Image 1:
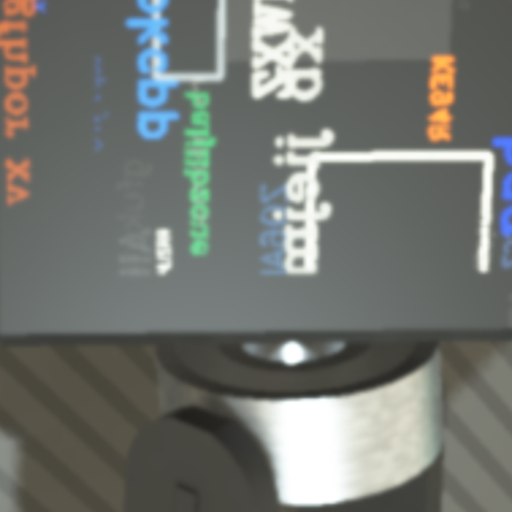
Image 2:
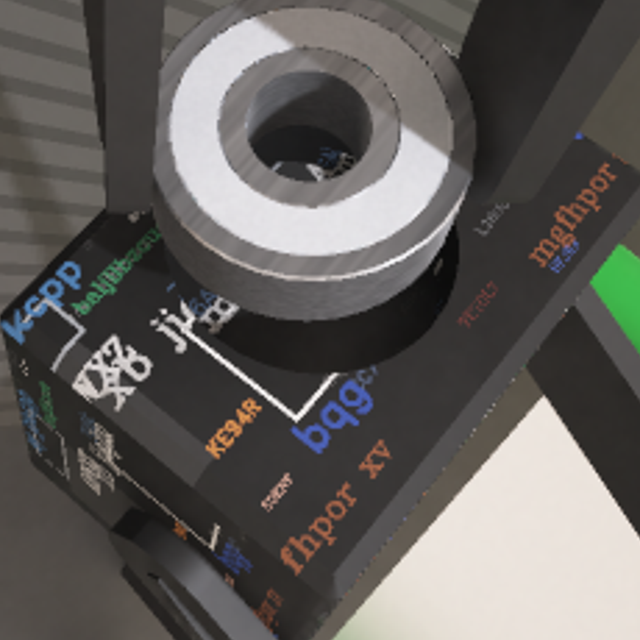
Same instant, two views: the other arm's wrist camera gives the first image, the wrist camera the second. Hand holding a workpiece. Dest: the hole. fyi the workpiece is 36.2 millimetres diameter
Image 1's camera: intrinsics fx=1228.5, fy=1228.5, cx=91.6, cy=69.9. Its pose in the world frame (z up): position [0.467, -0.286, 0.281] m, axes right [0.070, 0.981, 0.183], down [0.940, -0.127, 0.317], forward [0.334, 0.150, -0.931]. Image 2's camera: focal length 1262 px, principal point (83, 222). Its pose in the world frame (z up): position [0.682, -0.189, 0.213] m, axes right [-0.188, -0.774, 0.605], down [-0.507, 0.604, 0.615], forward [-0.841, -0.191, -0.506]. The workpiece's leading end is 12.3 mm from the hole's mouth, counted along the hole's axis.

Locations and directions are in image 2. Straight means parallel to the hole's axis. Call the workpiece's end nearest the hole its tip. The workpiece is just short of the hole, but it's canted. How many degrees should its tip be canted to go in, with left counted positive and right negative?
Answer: +2°
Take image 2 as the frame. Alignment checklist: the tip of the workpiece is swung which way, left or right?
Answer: right
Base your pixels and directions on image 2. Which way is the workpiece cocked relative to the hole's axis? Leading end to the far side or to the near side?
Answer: Far side
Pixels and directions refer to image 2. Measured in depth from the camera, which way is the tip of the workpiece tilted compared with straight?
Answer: Away from the camera
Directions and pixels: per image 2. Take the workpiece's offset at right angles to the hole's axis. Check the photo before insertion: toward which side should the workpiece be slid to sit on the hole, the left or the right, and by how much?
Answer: The right, 3 mm
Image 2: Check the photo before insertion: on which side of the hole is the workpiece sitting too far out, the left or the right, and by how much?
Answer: The left, 3 mm
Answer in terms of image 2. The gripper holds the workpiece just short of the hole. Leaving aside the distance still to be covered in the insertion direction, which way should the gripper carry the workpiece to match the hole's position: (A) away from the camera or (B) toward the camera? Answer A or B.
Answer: B
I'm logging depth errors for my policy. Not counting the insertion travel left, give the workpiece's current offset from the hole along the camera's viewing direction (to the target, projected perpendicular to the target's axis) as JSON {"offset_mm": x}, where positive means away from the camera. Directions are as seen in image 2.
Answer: {"offset_mm": 1}
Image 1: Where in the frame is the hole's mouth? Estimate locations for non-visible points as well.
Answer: (296, 255)
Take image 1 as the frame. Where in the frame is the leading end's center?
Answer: (294, 338)
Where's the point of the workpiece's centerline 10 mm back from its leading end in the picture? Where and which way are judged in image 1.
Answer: (299, 410)
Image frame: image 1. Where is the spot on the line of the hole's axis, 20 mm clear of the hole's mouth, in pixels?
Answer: (293, 404)
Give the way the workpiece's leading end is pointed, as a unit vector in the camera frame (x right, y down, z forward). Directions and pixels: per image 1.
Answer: [-0.10, -0.98, -0.18]
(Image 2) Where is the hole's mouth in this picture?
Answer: (310, 236)
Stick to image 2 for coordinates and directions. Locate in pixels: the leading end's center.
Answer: (300, 176)
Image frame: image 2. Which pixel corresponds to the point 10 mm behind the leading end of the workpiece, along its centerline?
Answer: (306, 137)
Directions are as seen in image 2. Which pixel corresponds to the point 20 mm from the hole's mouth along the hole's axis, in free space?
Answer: (333, 155)
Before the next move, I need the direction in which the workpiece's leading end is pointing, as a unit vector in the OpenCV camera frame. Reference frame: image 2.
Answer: [0.09, 0.40, 0.91]
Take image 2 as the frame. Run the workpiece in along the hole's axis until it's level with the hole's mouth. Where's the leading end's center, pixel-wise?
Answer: (288, 224)
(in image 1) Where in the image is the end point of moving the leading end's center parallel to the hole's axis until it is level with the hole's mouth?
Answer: (296, 247)
